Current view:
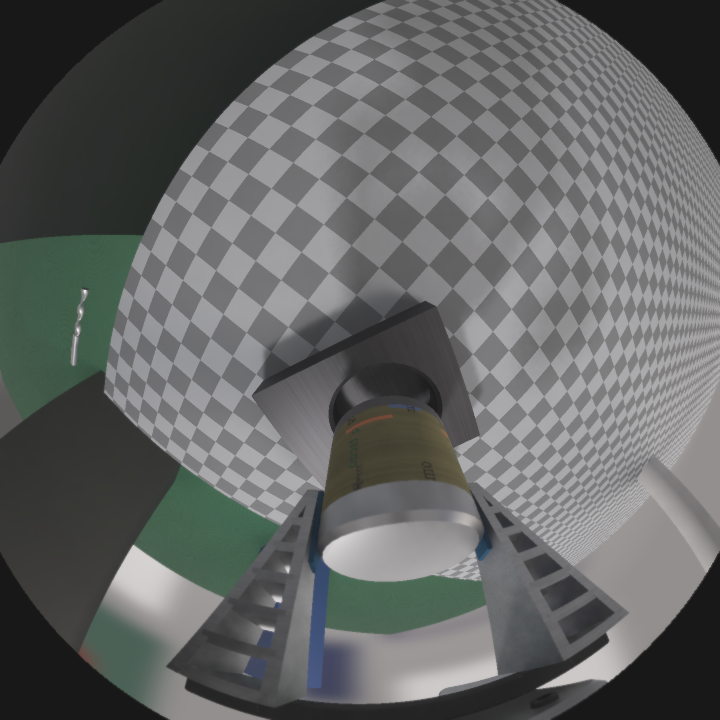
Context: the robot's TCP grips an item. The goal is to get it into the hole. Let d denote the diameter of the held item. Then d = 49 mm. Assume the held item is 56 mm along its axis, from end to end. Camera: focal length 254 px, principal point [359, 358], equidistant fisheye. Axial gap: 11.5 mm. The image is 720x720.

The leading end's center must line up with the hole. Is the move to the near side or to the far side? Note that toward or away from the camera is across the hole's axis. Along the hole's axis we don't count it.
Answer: Near side

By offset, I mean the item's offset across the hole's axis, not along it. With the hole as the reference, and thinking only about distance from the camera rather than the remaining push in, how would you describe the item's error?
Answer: Further from the camera than the target

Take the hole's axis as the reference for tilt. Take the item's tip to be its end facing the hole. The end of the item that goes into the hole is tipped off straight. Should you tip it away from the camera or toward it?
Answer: away

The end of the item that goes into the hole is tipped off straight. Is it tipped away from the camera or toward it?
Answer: toward

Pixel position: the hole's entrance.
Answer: [386, 416]

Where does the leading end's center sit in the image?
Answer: [388, 440]

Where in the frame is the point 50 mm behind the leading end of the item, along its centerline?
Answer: [400, 542]

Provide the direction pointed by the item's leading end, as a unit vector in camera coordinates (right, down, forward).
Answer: [0.01, -0.37, 0.93]

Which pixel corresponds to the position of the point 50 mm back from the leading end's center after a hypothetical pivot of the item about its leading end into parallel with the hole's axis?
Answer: [403, 540]

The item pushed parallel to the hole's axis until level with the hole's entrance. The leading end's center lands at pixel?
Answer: [386, 425]

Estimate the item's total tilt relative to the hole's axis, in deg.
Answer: 2°
